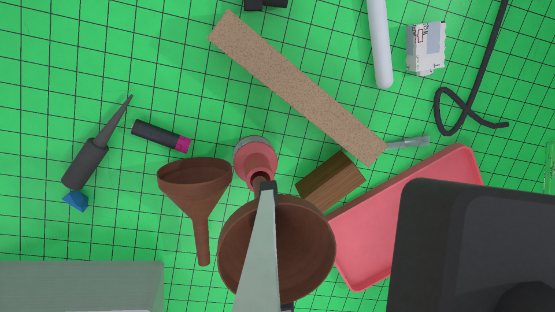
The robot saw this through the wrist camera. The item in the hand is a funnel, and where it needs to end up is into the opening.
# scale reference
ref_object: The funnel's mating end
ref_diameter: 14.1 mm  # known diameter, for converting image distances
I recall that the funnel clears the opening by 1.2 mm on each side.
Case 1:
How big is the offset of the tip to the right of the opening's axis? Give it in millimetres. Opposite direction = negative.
-0.9

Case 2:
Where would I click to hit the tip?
(259, 182)

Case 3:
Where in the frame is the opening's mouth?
(260, 180)

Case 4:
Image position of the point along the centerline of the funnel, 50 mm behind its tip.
(267, 213)

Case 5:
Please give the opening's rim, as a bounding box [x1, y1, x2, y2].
[250, 170, 270, 189]

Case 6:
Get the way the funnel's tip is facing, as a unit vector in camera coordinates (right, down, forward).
[-0.16, -0.33, 0.93]

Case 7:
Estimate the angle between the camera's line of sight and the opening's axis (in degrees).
24 deg

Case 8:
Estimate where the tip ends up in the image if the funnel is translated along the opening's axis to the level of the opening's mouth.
(259, 180)

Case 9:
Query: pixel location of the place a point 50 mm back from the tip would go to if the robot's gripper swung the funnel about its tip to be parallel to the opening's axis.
(267, 213)
